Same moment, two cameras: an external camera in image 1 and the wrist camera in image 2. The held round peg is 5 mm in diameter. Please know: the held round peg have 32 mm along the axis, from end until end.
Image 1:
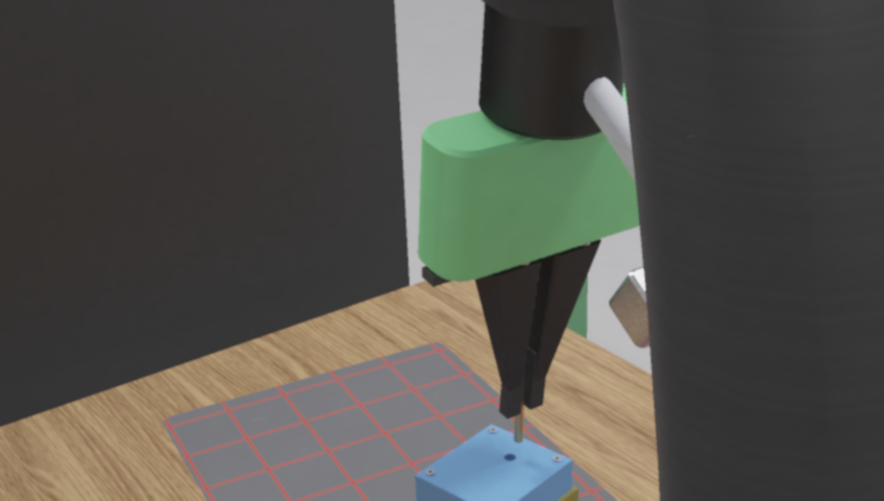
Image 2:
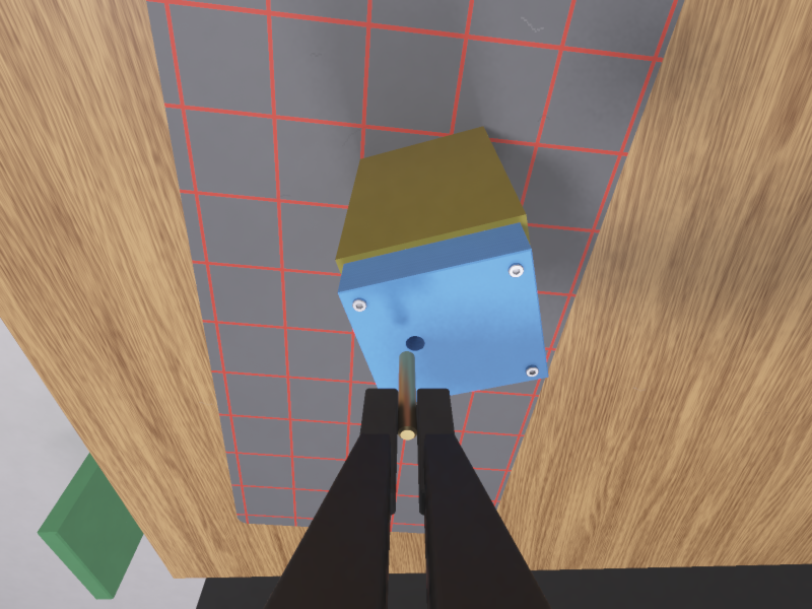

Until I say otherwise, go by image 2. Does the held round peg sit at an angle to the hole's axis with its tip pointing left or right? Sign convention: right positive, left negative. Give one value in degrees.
0

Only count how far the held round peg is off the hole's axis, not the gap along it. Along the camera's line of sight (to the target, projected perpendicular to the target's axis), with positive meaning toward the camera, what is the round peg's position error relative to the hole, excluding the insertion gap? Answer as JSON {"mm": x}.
{"mm": 4}

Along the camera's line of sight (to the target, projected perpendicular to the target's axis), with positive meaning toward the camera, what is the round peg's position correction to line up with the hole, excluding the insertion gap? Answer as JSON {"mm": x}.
{"mm": -4}

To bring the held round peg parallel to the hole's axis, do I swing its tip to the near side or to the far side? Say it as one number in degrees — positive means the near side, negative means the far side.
3

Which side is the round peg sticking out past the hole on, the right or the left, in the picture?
left

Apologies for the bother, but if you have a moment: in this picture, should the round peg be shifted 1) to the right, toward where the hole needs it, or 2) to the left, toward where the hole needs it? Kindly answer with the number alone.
1
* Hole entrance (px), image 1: (509, 457)
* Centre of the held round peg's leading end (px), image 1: (518, 441)
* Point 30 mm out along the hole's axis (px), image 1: (509, 406)
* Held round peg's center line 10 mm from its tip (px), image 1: (518, 424)
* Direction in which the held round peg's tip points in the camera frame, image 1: [0.02, 0.89, 0.45]
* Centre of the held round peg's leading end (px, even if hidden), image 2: (406, 356)
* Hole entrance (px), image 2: (415, 343)
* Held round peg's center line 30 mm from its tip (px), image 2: (407, 429)
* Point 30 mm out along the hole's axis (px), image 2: (416, 412)
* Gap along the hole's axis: 10 mm
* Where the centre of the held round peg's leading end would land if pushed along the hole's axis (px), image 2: (406, 334)
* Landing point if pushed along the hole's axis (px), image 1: (518, 458)

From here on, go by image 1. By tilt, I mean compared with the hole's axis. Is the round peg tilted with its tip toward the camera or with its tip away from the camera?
It's tilted 2° with its tip away from the camera.
